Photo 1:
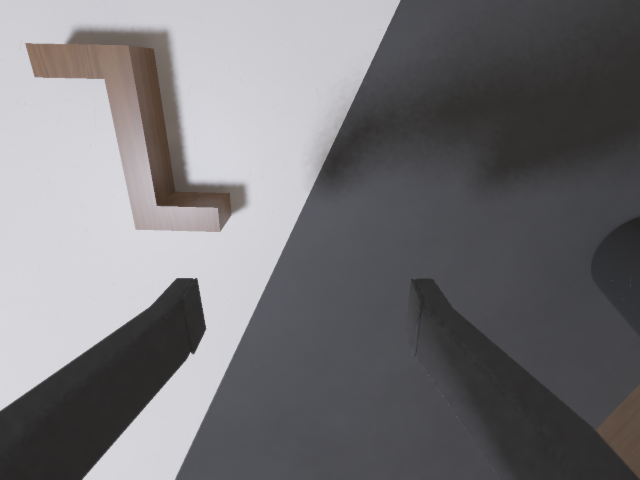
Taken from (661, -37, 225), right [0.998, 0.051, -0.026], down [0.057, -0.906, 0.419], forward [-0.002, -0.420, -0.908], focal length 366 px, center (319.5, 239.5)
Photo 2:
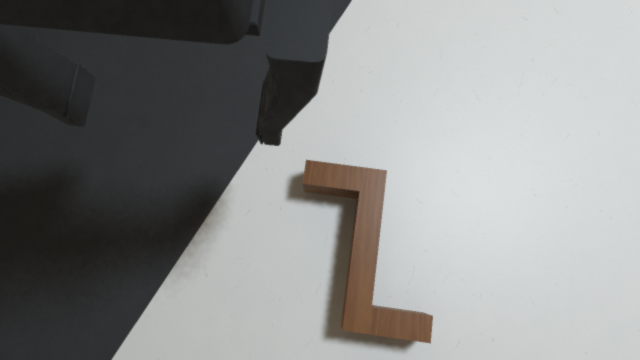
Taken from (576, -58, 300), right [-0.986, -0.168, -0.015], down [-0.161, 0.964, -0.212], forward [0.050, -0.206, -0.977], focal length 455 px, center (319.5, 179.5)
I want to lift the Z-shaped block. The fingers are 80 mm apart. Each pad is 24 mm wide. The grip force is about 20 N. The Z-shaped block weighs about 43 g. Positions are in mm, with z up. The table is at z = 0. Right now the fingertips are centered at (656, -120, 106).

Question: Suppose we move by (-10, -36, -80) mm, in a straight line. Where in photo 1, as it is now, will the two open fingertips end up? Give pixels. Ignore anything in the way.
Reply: (231, 277) and (358, 278)

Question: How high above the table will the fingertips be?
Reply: 26 mm

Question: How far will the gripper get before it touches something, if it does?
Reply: All the way
